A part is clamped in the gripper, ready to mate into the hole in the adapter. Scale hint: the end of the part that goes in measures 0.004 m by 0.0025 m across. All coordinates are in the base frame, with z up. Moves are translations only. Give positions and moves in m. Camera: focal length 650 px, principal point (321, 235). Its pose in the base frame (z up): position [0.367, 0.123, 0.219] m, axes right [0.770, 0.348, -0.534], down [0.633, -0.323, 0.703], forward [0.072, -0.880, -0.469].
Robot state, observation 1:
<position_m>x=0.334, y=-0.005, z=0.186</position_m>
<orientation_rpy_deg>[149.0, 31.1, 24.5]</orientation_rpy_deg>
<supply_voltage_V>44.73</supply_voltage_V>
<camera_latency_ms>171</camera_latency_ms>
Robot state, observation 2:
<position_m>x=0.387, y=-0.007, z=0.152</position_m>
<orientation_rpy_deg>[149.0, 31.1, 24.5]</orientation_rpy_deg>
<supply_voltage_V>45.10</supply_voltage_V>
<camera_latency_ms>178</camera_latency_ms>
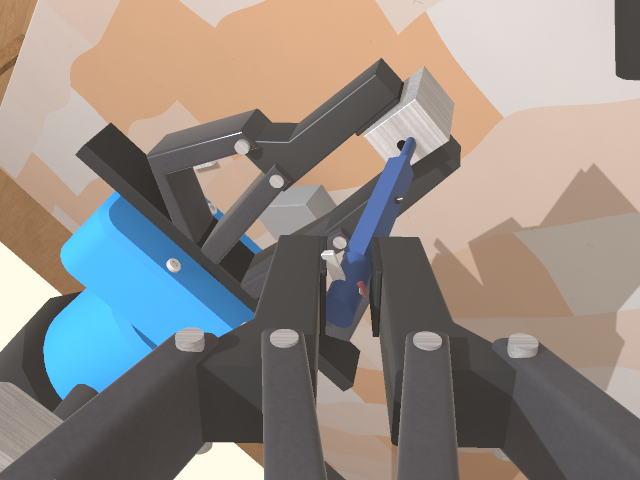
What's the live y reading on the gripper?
-0.007
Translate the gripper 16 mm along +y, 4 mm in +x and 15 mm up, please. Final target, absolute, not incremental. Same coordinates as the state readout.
x=0.391, y=0.009, z=0.167
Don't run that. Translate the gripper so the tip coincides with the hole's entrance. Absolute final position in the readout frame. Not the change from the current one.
x=0.386, y=-0.010, z=0.153
